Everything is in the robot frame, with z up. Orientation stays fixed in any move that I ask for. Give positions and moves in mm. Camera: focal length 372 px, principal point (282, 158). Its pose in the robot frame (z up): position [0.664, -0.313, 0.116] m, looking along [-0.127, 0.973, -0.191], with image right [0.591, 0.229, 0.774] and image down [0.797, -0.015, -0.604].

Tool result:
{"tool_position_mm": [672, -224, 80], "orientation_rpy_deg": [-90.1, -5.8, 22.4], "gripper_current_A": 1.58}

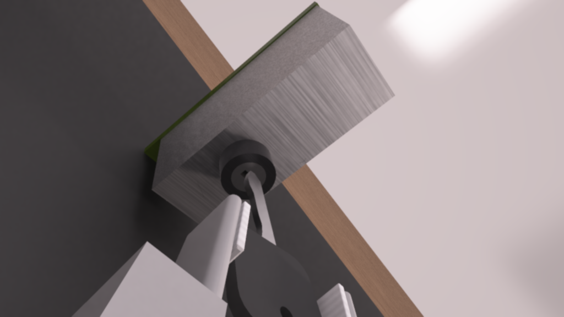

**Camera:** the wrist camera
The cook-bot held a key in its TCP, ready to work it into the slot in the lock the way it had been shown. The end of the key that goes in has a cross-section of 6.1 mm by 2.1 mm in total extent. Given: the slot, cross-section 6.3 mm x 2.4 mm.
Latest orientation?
[-90.1, -5.8, 22.4]
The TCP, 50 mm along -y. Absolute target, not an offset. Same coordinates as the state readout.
[672, -274, 80]
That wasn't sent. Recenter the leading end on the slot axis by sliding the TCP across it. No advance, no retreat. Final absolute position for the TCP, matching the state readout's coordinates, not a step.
[674, -222, 77]
